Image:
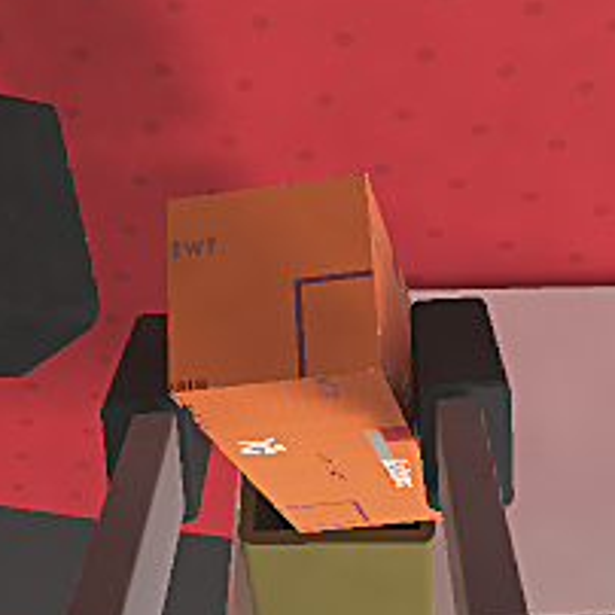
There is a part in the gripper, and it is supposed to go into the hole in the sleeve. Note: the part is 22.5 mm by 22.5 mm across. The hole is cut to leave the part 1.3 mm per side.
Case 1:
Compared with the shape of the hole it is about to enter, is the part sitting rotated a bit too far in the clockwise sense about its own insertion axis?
No

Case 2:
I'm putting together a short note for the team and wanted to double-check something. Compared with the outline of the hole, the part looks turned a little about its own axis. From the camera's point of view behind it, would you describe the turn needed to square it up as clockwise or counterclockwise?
Clockwise

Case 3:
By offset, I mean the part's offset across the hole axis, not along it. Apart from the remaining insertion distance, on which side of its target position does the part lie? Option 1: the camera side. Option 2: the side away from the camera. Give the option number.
1

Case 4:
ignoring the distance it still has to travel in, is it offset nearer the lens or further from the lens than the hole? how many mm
nearer the lens, 3.0 mm

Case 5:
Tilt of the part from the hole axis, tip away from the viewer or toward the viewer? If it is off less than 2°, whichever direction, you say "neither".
away

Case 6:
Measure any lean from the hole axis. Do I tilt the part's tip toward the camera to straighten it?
Yes.

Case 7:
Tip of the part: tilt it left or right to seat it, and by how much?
Left by 8°

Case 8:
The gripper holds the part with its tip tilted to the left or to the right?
The tip is tilted to the right.
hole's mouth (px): [338, 458]
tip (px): [369, 450]
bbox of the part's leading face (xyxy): [292, 370, 450, 532]
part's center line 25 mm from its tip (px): [340, 402]
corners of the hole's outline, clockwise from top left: [262, 392], [416, 390], [420, 529], [253, 530]
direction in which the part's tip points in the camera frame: [0.18, 0.44, 0.88]
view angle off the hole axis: 33°
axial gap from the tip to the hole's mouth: 6.1 mm
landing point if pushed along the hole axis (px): [370, 472]
